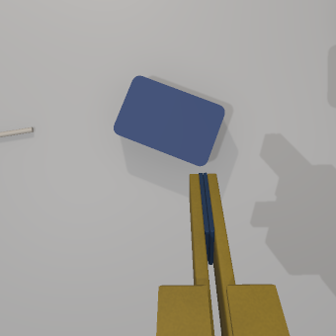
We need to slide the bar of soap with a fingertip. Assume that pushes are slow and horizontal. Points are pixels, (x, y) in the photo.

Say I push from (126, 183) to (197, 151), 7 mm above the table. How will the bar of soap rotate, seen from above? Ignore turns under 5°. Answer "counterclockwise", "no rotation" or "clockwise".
counterclockwise
